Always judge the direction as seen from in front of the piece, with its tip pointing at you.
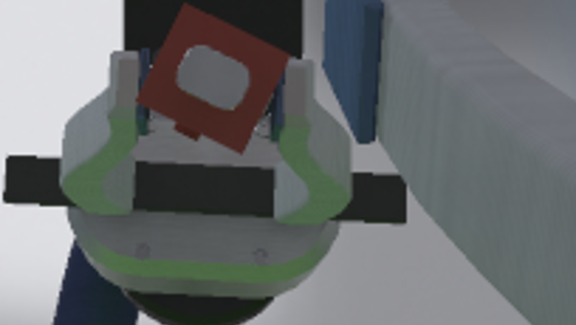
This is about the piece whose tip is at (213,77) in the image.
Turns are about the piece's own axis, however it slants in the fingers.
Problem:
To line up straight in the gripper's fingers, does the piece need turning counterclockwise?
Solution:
Yes

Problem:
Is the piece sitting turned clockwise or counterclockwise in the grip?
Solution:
Clockwise

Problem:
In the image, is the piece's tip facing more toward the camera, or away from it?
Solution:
Toward
